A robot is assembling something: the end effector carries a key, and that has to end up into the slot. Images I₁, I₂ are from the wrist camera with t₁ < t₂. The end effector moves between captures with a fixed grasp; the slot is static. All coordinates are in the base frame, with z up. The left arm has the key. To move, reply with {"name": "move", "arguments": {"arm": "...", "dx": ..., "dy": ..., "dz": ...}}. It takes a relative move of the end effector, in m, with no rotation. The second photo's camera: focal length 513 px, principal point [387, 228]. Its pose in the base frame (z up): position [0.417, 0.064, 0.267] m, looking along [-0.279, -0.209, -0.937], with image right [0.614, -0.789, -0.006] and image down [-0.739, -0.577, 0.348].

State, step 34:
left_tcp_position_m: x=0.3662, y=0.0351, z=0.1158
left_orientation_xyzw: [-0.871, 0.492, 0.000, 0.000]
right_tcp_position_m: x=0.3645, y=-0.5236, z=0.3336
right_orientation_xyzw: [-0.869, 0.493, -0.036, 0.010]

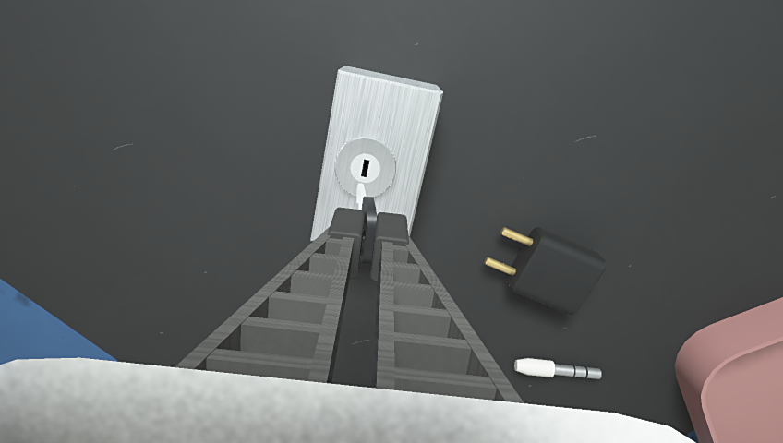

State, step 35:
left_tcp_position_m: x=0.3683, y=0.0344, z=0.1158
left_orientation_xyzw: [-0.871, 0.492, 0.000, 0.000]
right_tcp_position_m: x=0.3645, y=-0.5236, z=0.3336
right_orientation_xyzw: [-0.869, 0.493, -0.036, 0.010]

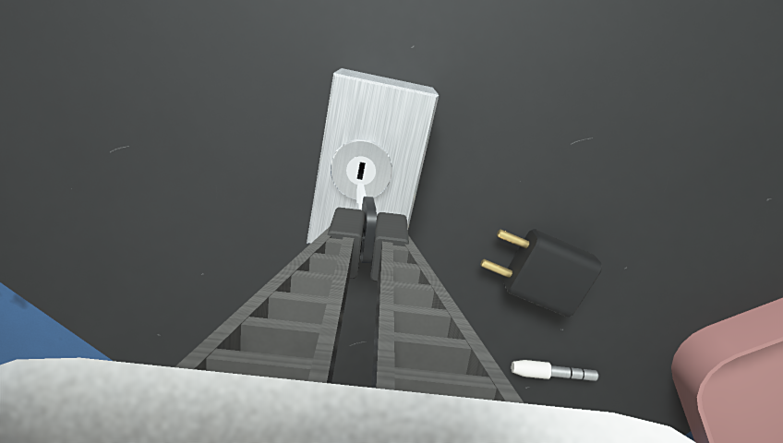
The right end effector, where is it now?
x=0.3645, y=-0.5236, z=0.3336
